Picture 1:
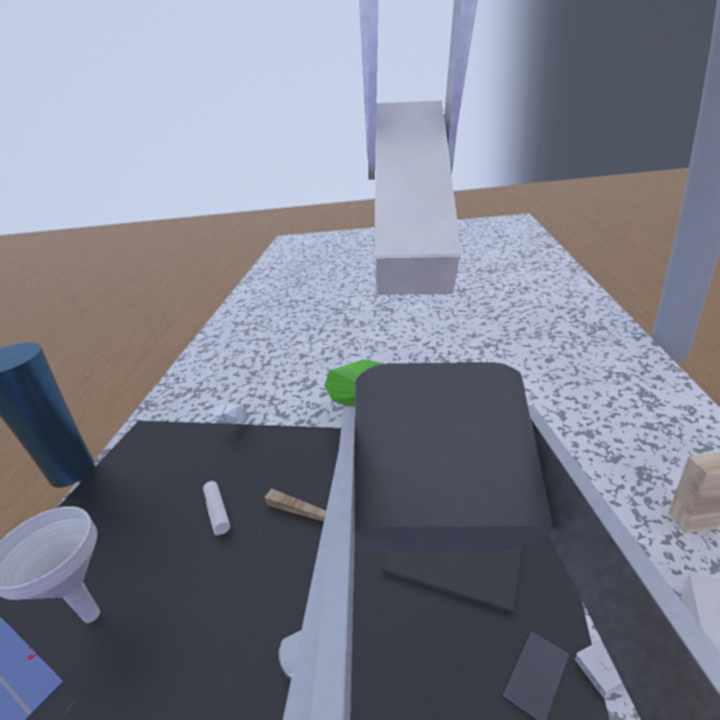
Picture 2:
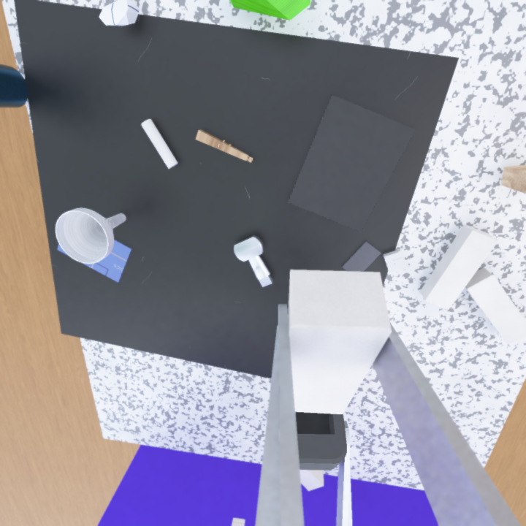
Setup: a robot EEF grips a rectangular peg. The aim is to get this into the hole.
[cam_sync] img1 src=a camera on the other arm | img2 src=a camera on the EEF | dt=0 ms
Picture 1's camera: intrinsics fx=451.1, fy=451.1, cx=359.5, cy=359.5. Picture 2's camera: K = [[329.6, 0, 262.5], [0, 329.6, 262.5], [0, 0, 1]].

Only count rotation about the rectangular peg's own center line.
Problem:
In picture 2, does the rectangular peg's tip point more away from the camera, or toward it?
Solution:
away
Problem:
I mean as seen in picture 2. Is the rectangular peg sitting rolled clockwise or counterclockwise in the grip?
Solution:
clockwise
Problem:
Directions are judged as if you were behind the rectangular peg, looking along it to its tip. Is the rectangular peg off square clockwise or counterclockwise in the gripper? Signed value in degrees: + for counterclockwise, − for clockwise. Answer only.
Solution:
-3
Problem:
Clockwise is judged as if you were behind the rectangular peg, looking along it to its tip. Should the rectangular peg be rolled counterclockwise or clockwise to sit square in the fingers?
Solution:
counterclockwise
